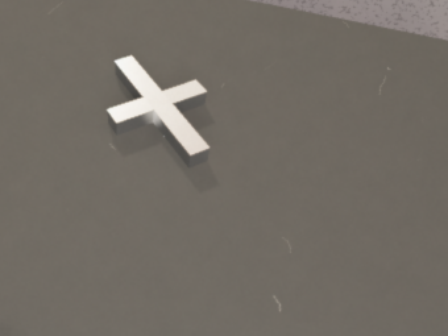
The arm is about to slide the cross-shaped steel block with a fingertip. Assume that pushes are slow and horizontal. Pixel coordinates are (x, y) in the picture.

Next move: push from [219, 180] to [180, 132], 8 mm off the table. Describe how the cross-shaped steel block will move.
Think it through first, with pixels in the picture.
In the picture, it goes mostly up.
The center of mass is at [157, 106].
The push's line passes through the center of mass.
Pushing up, through the center of mass, slides it with almost no turn.
Answer: It slides along with almost no turn.
